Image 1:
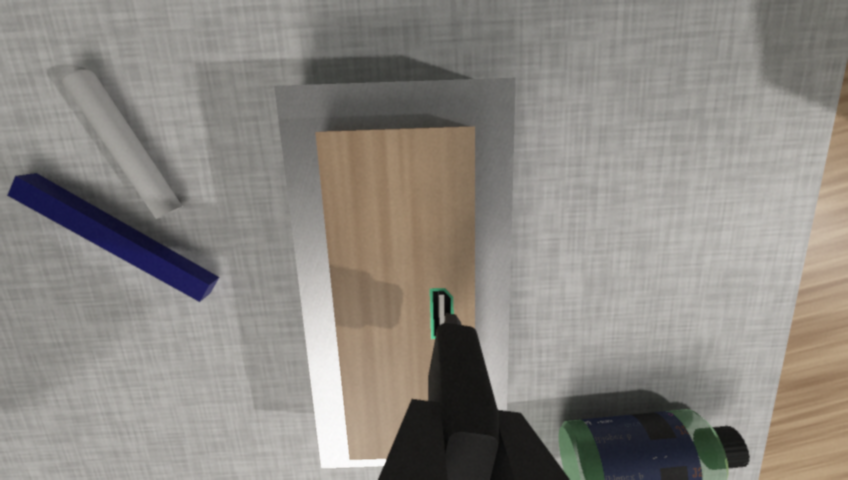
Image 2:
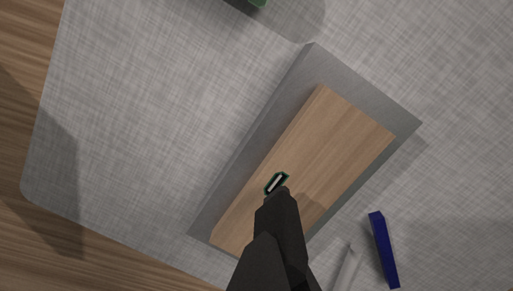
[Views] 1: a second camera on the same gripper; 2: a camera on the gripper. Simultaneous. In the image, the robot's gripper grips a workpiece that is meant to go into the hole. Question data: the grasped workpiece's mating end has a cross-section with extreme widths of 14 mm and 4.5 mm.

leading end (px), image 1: (449, 337)
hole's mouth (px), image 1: (442, 313)
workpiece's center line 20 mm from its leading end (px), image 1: (455, 382)
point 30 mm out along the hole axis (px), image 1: (449, 373)
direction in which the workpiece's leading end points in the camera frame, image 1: [0.00, -0.26, 0.96]
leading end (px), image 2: (274, 195)
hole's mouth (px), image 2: (274, 184)
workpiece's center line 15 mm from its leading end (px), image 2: (276, 216)
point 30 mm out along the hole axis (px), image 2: (277, 223)
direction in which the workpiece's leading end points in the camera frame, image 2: [0.04, -0.39, 0.92]
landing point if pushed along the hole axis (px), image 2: (273, 181)
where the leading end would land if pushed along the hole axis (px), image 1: (446, 316)
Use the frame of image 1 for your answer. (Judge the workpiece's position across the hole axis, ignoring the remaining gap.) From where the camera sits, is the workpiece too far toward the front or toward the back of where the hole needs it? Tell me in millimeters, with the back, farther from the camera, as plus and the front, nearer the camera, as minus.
+1 mm
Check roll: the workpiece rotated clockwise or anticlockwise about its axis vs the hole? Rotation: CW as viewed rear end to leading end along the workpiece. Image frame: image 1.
clockwise
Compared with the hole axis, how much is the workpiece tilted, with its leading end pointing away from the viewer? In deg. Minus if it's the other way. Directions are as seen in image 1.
+1
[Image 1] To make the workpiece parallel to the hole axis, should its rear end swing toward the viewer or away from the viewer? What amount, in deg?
away, 1°
